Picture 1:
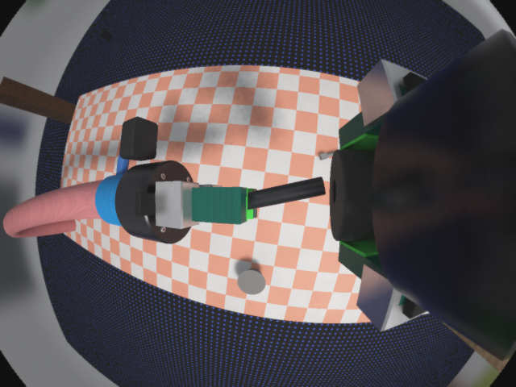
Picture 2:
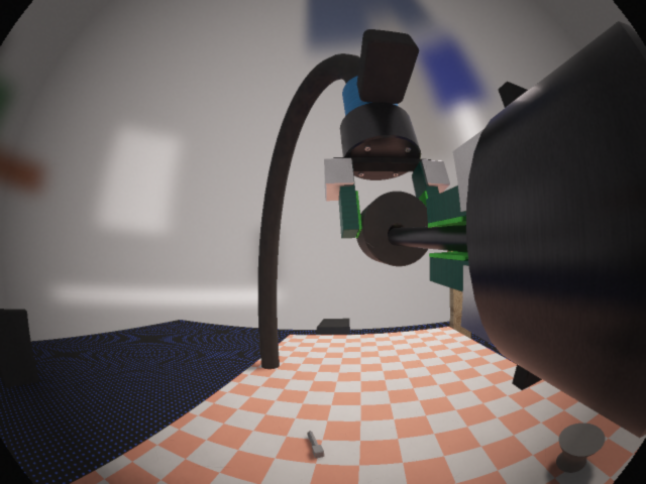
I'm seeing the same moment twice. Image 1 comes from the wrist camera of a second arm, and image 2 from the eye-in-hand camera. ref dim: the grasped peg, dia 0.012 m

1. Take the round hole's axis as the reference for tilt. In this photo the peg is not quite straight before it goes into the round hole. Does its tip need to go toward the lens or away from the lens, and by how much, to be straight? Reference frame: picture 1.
Away from the lens, 2.8°
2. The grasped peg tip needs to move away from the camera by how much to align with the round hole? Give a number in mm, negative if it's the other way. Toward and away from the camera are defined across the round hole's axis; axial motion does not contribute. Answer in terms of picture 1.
-2.5
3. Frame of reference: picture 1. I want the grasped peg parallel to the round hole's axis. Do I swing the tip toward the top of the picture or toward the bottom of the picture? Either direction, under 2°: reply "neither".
down
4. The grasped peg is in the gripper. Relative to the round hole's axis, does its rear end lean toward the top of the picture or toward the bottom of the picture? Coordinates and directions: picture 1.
down
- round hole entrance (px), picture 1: (334, 191)
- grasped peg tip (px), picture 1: (323, 185)
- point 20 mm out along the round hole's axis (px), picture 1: (302, 191)
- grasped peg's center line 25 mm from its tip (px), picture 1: (286, 193)
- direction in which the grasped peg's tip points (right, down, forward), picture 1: [0.94, -0.20, -0.29]
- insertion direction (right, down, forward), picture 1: [0.97, 0.00, -0.24]
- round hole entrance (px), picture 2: (397, 233)
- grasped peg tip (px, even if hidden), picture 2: (395, 236)
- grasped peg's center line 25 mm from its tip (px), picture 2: (415, 237)
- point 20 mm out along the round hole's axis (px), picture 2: (407, 232)
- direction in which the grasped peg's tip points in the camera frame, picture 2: [-0.20, -0.03, 0.98]
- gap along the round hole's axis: 6.4 mm
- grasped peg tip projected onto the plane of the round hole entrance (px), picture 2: (392, 237)
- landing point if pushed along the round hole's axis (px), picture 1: (333, 185)
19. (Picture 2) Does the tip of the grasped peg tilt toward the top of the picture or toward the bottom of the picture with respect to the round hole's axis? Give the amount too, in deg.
4.2° up
